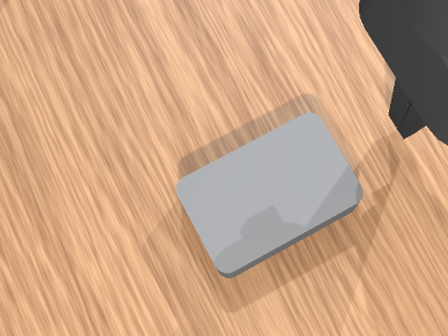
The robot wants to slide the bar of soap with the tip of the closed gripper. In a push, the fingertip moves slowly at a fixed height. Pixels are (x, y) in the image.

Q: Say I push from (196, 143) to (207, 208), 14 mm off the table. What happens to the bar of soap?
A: It slides, and turns counterclockwise by about 25° (seen from above).
